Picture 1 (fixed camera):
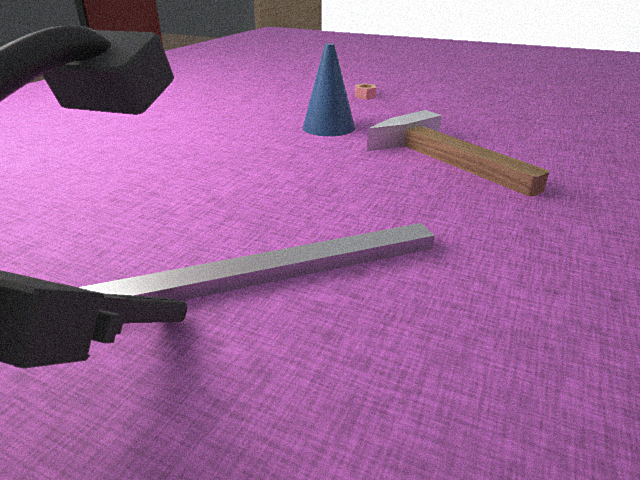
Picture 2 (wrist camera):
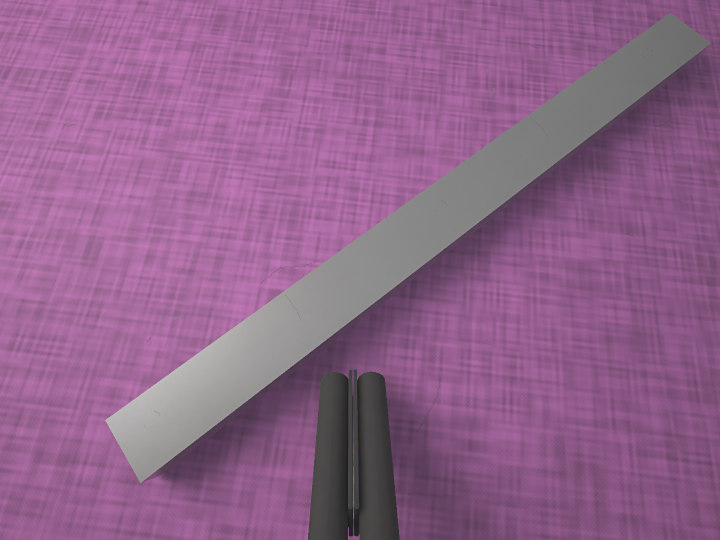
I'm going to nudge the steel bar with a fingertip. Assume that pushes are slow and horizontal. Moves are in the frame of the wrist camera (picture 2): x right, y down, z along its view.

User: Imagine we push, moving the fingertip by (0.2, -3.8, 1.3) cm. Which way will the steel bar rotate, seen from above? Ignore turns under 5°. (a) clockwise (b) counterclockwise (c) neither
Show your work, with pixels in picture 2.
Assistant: The push goes from (352, 383) to (357, 265).
In picture 2, it goes mostly up.
The center of mass is at (455, 207).
The push's line passes left of the center of mass.
Pushing up, left of the center of mass, turns it clockwise.
Answer: a
